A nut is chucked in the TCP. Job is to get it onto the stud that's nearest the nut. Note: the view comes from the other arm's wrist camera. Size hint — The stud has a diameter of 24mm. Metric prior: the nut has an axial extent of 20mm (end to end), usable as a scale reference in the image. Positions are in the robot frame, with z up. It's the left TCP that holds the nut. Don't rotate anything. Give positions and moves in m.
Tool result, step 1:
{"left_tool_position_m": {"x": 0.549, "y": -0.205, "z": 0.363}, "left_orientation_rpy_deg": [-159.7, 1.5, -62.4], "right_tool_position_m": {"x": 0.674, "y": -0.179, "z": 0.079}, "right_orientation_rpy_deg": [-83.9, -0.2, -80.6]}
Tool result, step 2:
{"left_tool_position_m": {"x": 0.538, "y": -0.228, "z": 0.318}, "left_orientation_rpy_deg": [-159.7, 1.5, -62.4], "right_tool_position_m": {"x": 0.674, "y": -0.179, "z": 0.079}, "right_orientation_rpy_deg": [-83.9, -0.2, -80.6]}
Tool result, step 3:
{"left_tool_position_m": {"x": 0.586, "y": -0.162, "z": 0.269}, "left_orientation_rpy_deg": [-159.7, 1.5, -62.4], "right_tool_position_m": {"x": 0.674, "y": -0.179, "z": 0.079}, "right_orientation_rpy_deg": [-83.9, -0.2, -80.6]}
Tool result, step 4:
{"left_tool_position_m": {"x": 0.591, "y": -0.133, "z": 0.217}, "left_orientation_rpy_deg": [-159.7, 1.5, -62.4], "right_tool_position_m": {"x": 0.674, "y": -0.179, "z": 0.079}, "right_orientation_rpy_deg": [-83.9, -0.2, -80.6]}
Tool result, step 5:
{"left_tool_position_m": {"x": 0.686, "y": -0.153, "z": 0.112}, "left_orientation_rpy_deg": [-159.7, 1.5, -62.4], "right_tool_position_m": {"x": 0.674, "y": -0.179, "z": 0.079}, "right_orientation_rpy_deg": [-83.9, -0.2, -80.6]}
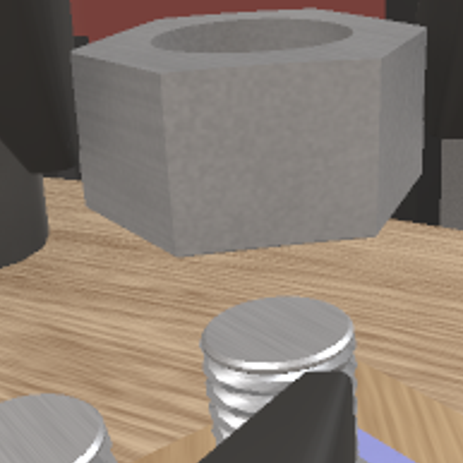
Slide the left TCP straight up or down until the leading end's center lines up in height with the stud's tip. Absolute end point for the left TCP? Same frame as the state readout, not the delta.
{"x": 0.686, "y": -0.153, "z": 0.088}

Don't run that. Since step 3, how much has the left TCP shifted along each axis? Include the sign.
{"x": 0.100, "y": 0.009, "z": -0.157}
